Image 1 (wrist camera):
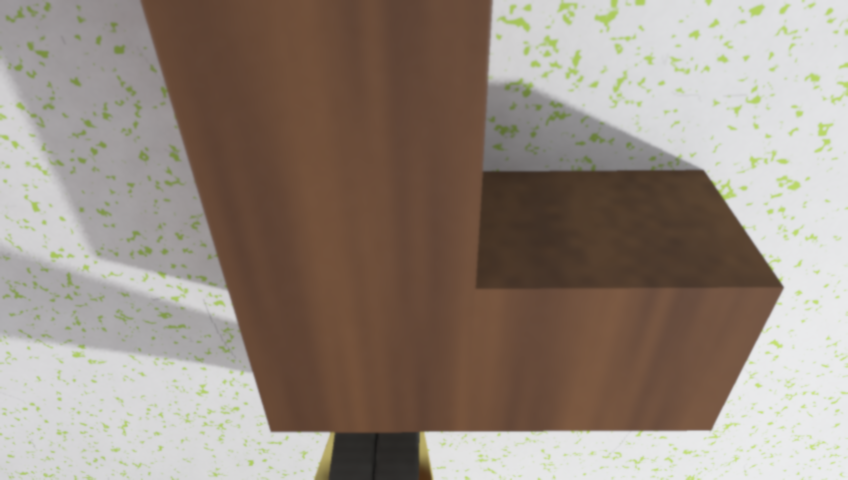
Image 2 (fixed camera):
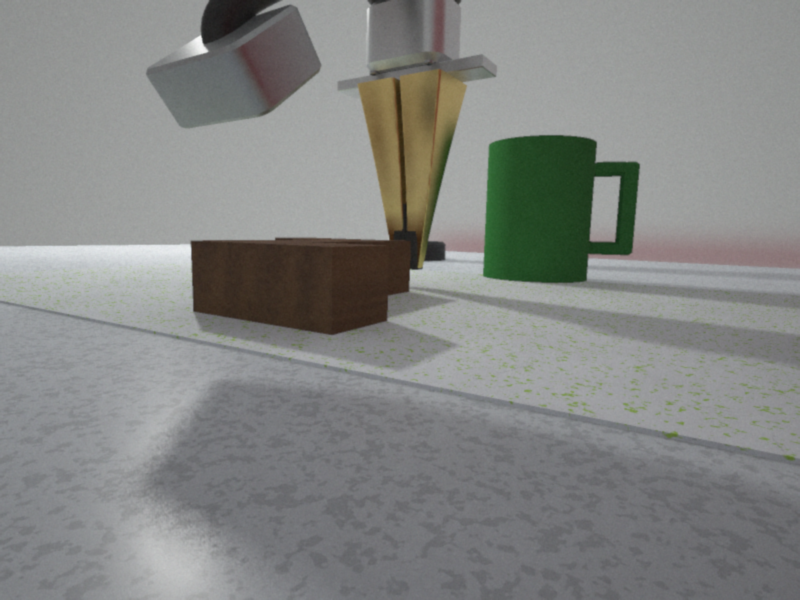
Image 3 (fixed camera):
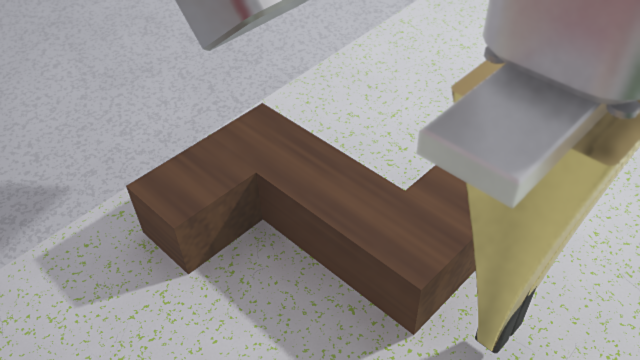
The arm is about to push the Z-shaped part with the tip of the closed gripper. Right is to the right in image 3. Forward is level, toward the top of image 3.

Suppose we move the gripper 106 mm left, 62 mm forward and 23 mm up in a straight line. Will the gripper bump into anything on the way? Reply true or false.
true
